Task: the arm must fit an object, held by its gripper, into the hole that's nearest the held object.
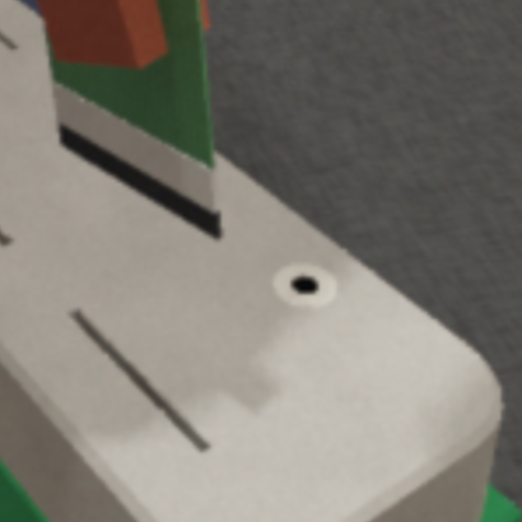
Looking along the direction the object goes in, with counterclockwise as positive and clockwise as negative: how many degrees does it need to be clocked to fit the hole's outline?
-5°
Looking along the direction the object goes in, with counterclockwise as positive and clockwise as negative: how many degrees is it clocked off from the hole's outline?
5°
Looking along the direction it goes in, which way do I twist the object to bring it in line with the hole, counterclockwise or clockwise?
Twist it 5° clockwise.
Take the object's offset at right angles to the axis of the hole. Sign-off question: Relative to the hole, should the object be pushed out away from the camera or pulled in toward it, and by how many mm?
In toward the camera, 1.8 mm
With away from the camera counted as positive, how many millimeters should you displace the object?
-1.8 mm
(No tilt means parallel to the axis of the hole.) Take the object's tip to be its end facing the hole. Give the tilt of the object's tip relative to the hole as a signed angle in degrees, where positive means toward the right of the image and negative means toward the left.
+6°
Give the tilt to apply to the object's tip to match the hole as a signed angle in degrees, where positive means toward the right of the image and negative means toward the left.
-6°
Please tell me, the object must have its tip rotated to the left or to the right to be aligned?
To the left.
